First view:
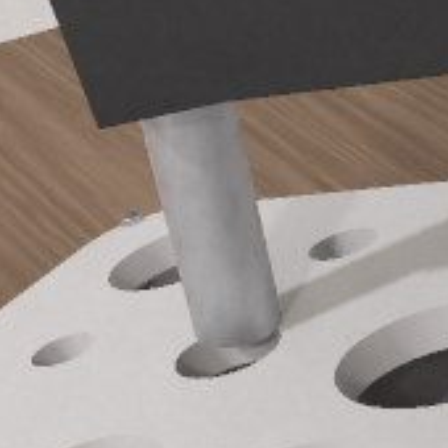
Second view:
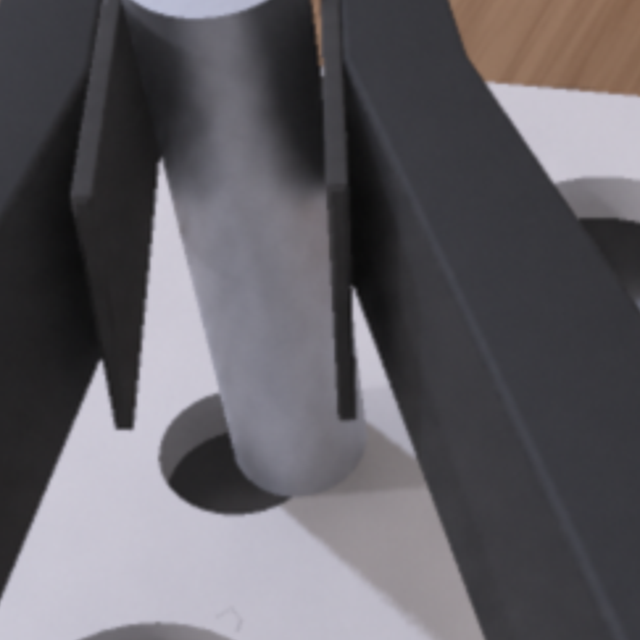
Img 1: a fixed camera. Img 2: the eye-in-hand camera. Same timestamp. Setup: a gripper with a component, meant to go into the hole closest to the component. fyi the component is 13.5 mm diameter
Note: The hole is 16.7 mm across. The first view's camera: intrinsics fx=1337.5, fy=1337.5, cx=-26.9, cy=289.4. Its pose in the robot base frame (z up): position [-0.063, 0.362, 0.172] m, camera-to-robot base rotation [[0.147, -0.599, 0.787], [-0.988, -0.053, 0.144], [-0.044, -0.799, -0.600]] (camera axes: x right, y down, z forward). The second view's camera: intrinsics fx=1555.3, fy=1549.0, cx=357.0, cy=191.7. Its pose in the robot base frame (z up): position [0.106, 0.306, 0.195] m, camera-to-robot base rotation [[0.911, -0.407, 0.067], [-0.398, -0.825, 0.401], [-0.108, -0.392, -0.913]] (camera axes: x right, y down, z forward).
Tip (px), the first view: (238, 324)
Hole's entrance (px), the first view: (227, 350)
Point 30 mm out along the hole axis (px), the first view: (160, 169)
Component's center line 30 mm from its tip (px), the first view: (195, 146)
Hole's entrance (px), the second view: (240, 449)
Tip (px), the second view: (300, 437)
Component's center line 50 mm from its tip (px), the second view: (234, 88)
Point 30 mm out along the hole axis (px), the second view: (215, 229)
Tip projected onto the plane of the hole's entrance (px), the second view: (300, 445)
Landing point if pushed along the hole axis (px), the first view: (240, 331)
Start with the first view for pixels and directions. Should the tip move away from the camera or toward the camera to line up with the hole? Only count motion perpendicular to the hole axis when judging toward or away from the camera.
Toward
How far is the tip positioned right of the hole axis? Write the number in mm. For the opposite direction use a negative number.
3
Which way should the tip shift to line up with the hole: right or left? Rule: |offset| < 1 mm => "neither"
Left
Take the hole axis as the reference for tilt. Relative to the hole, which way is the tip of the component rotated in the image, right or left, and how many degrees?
Left, 6 degrees
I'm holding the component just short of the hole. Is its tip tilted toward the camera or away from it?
Away from the camera.
